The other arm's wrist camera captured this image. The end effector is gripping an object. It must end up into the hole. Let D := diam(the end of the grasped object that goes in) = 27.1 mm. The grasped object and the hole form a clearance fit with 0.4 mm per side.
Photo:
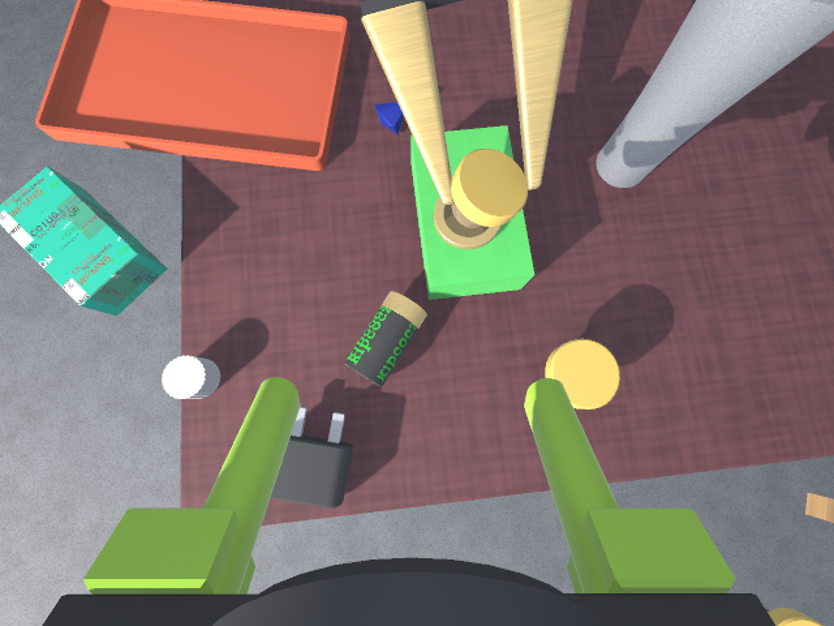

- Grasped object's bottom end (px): [470, 209]
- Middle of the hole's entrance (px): [468, 214]
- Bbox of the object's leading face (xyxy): [451, 190, 489, 228]
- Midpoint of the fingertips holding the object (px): [490, 196]
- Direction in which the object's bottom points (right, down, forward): [-0.27, 0.22, 0.94]
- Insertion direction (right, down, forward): [-0.01, 0.20, 0.98]
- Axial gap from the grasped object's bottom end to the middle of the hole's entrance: 4.0 mm
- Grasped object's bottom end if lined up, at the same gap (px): [469, 210]
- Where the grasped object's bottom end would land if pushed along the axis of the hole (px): [469, 212]
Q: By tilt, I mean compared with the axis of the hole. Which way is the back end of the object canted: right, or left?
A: It's canted right.
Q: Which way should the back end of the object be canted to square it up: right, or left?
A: It should be canted left.
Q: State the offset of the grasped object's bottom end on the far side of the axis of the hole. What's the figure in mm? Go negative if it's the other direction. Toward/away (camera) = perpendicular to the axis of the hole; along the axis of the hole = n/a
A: 1.2
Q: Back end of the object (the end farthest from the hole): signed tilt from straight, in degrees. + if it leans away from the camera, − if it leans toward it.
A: 6°
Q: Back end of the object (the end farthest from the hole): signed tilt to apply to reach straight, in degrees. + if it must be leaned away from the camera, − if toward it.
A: -6°
